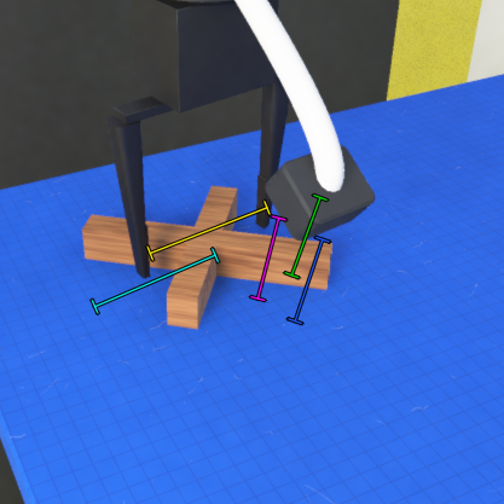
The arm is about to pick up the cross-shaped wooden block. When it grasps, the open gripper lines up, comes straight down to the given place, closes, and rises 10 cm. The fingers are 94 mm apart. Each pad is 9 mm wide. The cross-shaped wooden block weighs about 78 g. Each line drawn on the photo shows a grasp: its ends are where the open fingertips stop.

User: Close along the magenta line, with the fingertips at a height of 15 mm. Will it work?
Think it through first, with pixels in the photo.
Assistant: Open fingertips: (257, 298) and (278, 218)
Way in: clear.
The fingers overlap it by 9 mm from their tips.
Width at the pads: 18 mm
Once gripped, the pads press on it head-on.
Weight: about 78 g
Center of mass: (205, 251), 43 mm horizontally from the middle of where it's gripped
The pads can hold that.
Answer: Yes
